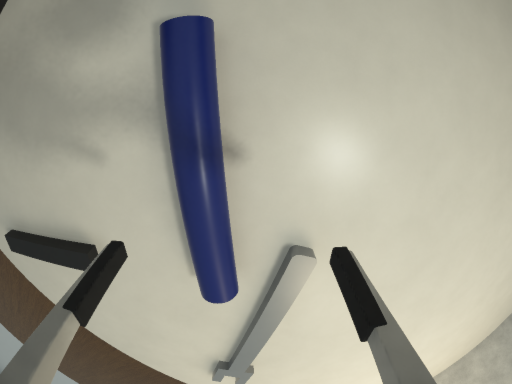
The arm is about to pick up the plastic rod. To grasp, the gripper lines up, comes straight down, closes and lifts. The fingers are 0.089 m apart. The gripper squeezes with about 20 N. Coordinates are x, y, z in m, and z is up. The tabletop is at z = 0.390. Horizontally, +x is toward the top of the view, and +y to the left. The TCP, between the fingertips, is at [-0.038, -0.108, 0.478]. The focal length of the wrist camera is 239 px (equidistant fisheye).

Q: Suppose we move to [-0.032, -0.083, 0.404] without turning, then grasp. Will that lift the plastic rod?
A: Yes

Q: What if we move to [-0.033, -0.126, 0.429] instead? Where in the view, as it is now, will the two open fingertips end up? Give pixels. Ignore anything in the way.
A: [188, 194] and [336, 196]

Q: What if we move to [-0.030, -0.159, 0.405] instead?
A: [244, 175] and [367, 179]
